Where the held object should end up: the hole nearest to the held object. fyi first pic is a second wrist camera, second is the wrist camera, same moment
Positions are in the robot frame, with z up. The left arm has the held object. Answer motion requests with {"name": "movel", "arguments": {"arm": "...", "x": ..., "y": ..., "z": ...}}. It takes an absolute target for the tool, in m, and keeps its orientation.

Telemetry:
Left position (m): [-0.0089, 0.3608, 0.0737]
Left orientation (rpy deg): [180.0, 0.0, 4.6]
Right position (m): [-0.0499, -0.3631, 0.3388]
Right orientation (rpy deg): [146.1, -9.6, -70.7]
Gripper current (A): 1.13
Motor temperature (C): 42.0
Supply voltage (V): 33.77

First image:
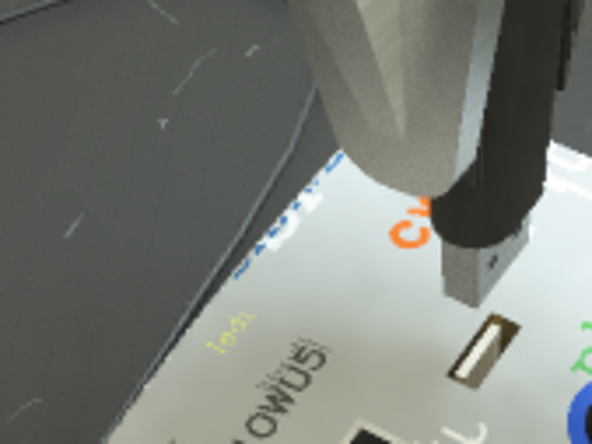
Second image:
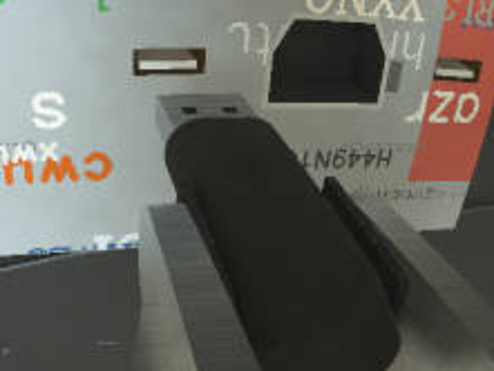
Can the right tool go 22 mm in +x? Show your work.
Now at [-0.0499, -0.3631, 0.3388]
Move by [0.0220, 0.0000, 0.0000]
x: -0.0499 + 0.0220 = -0.0279
y: -0.3631 + 0.0000 = -0.3631
z: 0.3388 + 0.0000 = 0.3388
Final answer: {"name": "movel", "arguments": {"arm": "right", "x": -0.0279, "y": -0.3631, "z": 0.3388}}
